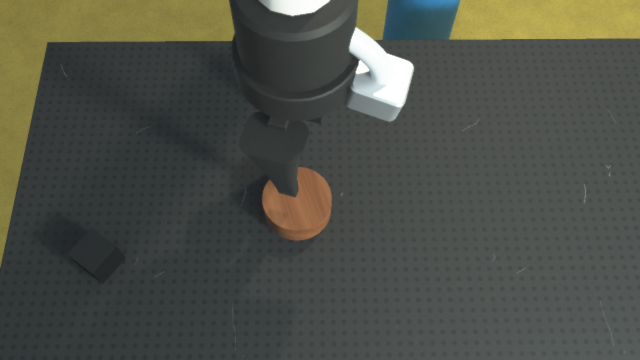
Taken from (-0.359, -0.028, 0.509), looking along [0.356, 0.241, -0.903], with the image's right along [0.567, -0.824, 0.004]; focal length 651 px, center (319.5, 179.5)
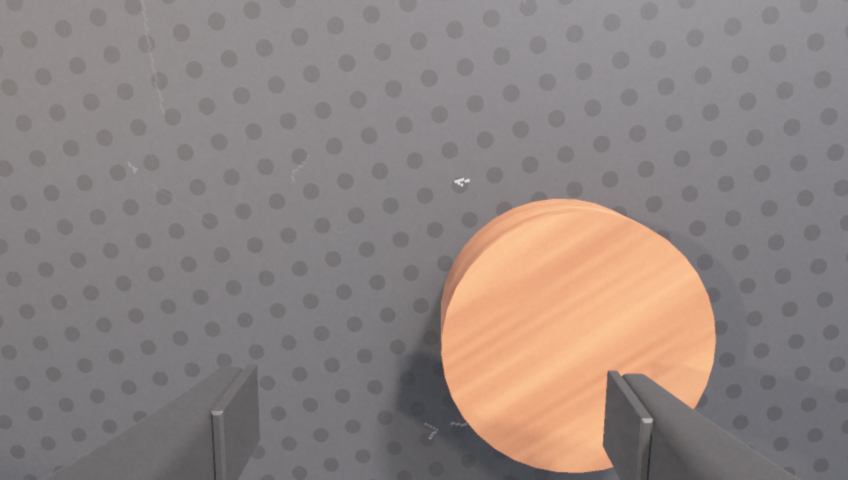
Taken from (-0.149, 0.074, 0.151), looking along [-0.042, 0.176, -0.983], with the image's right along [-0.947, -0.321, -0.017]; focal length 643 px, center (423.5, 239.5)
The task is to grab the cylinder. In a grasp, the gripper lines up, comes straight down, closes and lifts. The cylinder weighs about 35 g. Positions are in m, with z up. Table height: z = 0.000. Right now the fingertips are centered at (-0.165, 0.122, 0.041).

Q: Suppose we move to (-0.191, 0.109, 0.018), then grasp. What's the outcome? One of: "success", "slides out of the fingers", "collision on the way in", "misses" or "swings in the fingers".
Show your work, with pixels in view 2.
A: Open fingertips: (421, 339) and (714, 344)
Their height above the table: 0.018 m
Way in: clear.
The fingers overlap it by 0.005 m from their tips.
Width at the pads: 0.055 m
Once gripped, the pads press on it head-on.
Weight: about 35 g
Center of mass: (566, 329), 0.001 m horizontally from the middle of where it's gripped
The pads can hold that.
Answer: success

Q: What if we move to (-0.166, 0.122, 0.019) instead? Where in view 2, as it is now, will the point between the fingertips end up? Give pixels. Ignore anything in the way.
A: (438, 362)

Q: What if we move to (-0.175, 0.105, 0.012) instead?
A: (502, 294)

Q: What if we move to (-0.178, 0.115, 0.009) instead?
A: (495, 335)

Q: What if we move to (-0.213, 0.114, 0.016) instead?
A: (647, 389)

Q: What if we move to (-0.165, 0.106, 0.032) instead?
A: (458, 312)

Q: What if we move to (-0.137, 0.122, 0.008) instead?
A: (318, 306)

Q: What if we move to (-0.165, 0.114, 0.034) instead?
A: (445, 350)
